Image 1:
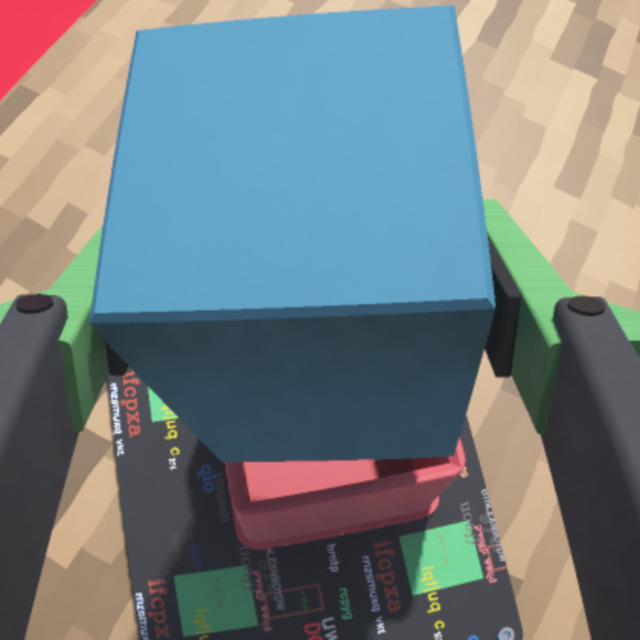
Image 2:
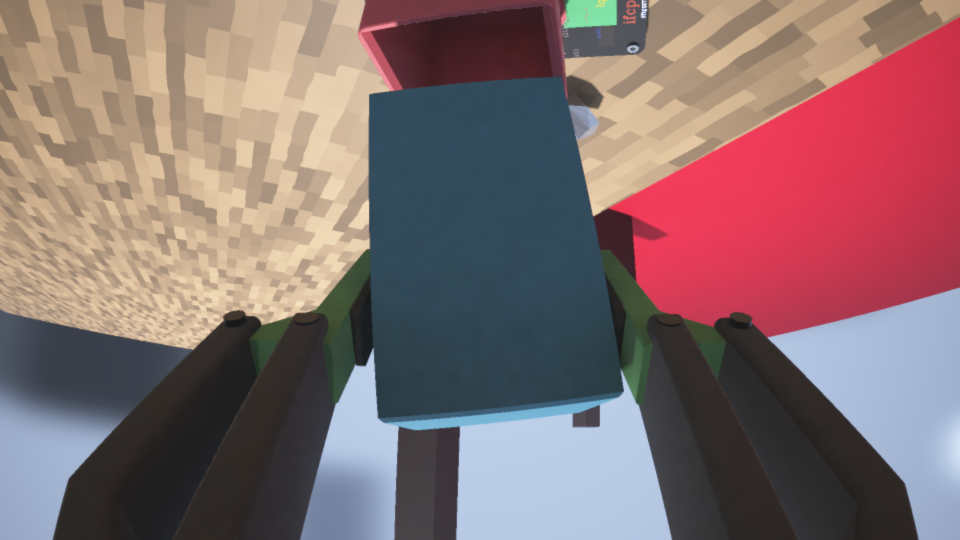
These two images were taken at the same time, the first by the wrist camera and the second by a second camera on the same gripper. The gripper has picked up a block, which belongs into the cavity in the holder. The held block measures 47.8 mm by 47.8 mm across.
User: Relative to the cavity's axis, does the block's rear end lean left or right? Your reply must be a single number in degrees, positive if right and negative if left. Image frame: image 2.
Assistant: 7
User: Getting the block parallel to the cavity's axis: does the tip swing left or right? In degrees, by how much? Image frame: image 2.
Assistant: 7° right
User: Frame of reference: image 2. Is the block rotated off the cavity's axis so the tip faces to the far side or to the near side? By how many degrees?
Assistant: 2° to the far side
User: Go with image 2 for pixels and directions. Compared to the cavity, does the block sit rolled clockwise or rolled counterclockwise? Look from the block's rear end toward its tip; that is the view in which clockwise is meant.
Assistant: clockwise
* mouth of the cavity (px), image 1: (330, 386)
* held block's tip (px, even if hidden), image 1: (336, 353)
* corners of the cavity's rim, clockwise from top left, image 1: (216, 312), (403, 281), (451, 461), (247, 500)
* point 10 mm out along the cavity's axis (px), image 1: (332, 372)
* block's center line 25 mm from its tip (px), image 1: (325, 308)
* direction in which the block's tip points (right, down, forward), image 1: [0.12, 0.49, 0.87]
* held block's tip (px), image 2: (468, 134)
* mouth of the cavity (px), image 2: (472, 76)
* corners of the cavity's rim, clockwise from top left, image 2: (369, 36), (542, 11), (558, 114), (420, 126)
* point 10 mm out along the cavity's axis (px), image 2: (471, 101)
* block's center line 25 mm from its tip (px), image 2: (477, 212)
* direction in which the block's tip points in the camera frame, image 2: [-0.10, -0.94, 0.33]
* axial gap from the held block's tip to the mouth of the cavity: 21.8 mm
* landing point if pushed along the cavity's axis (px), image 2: (471, 76)
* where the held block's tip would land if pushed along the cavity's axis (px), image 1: (331, 386)
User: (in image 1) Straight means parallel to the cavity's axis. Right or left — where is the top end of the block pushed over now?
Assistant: It is pushed over to the left.
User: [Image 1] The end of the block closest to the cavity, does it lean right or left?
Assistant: It leans right.
